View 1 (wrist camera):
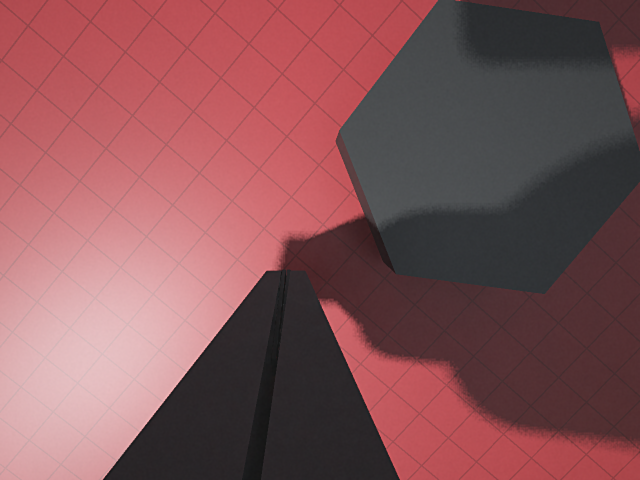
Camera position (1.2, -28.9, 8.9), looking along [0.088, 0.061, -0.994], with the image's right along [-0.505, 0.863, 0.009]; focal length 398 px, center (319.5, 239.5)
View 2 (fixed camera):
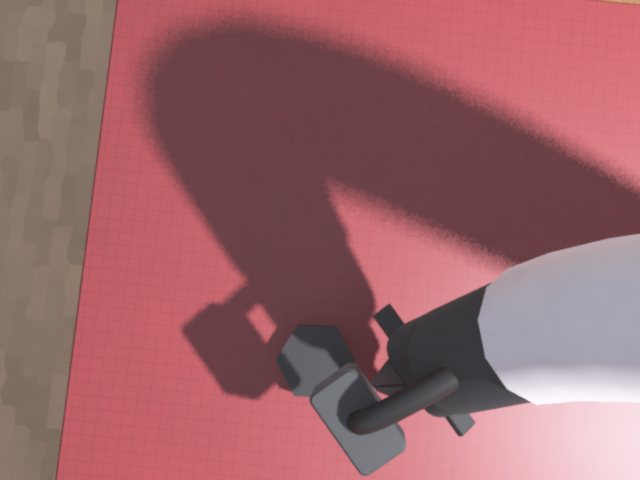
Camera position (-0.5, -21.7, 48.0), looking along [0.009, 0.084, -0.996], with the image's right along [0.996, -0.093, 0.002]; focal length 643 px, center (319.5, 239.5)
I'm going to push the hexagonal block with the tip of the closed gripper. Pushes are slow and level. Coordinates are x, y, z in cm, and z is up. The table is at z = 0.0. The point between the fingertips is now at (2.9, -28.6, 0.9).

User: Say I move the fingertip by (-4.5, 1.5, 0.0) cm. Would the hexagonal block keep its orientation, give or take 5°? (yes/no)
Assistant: no

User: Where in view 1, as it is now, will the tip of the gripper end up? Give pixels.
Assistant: (465, 120)
